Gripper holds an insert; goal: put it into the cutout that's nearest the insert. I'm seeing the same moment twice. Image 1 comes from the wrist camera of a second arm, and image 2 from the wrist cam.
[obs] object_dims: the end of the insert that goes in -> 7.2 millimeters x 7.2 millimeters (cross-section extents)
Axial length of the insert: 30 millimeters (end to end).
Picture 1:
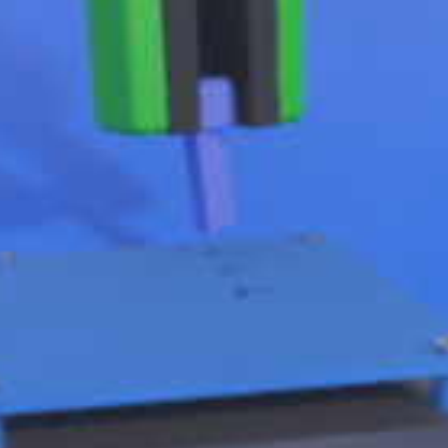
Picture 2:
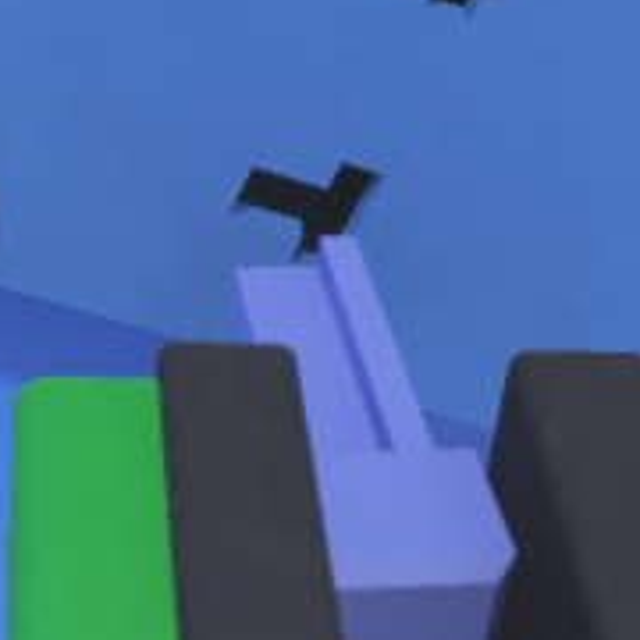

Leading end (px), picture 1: (217, 229)
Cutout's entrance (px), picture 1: (221, 251)
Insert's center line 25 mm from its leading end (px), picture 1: (201, 108)
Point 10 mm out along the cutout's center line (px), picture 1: (219, 204)
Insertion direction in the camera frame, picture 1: [0.04, 0.92, 0.38]
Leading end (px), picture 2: (289, 284)
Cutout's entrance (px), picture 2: (299, 207)
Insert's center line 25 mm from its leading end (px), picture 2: (380, 567)
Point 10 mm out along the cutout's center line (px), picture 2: (316, 301)
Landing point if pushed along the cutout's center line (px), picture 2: (283, 244)
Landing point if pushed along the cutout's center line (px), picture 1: (218, 249)
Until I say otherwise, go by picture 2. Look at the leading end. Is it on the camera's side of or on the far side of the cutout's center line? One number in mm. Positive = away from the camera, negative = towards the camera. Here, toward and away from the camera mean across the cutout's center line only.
2.5
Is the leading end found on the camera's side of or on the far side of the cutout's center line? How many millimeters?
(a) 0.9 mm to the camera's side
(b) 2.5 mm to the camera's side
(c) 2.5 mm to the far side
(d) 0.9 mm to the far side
c
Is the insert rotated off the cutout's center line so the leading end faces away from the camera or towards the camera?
Towards
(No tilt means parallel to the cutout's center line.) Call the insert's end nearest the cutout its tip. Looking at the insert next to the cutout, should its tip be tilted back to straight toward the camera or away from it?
Its tip should be tilted back away from the camera.
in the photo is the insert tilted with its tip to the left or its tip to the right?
left
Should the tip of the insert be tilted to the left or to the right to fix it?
The tip should be tilted to the right.
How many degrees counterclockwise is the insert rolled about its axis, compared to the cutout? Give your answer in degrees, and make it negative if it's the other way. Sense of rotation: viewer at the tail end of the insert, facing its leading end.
18.0
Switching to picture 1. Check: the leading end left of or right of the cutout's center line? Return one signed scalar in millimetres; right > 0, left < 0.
-0.5
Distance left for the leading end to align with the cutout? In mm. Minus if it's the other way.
-0.5
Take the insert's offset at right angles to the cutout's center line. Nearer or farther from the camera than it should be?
farther
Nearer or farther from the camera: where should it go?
nearer
